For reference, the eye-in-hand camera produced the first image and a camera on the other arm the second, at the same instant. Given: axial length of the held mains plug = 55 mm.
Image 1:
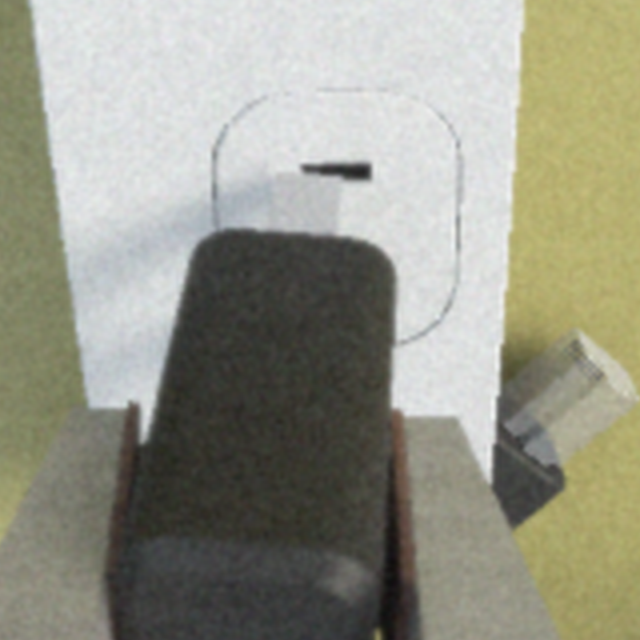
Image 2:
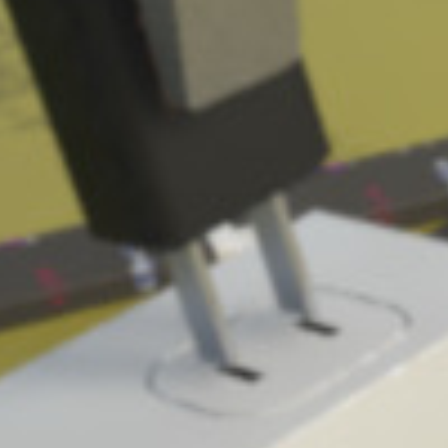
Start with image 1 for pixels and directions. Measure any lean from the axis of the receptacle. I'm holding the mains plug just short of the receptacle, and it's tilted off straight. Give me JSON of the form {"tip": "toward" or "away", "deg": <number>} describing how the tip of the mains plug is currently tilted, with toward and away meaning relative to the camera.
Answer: {"tip": "toward", "deg": 3.5}
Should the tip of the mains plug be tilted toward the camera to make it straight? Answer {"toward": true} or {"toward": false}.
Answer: {"toward": false}
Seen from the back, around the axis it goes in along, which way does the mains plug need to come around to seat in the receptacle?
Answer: Counterclockwise
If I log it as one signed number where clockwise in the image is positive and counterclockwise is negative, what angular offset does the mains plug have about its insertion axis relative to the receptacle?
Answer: 3.6°
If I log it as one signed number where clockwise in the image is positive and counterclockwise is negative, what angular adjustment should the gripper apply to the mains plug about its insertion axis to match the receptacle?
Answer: -3.6°
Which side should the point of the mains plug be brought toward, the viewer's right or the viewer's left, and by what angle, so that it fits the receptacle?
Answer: The viewer's left, 5.0°
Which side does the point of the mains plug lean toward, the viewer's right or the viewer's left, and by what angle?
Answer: The viewer's right, 5.0°
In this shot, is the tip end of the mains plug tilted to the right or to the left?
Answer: It's tilted to the right.
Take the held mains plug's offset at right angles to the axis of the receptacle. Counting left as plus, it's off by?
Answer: 3.0 mm
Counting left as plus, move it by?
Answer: -3.0 mm
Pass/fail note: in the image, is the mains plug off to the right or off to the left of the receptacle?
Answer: Off to the left
